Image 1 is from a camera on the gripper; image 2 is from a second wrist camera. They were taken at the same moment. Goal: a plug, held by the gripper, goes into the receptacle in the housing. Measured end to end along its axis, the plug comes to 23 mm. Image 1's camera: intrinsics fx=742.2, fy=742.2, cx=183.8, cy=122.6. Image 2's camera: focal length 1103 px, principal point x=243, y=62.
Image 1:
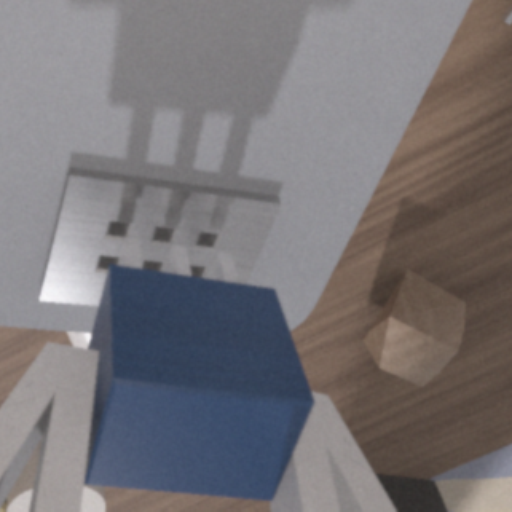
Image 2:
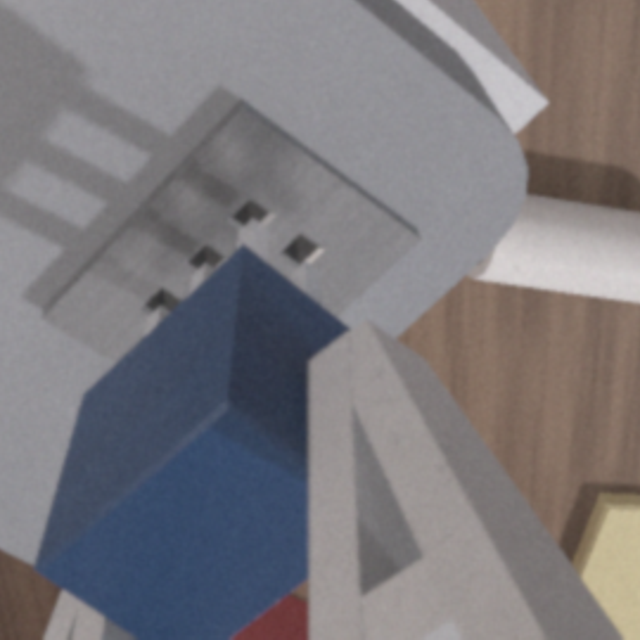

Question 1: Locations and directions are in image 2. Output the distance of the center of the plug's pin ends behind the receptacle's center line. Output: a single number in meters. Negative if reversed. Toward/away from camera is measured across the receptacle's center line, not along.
-0.0013
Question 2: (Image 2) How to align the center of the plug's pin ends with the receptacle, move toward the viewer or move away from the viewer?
away
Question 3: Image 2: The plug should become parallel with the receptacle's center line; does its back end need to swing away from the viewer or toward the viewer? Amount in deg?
away, 4 degrees
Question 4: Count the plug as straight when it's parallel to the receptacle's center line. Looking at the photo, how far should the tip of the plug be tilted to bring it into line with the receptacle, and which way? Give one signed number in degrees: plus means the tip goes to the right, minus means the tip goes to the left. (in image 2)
-8°
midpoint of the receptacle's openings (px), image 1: x=158, y=253
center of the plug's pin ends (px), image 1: x=171, y=271
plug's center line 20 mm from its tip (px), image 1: x=193, y=414
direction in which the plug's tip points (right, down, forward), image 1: [-0.11, -0.41, 0.90]
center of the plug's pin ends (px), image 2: x=233, y=295
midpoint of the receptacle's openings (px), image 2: x=231, y=279
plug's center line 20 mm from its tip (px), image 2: x=210, y=503
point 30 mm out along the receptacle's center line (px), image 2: x=281, y=632
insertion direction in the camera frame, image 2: [-0.10, -0.43, 0.90]
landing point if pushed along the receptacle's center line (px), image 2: x=229, y=265
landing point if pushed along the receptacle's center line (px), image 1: x=167, y=247
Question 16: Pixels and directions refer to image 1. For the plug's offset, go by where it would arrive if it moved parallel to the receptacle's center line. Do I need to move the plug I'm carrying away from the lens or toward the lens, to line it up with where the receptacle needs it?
I need to move it away from the lens.
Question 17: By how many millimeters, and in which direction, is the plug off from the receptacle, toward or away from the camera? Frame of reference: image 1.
0.6 mm toward the camera
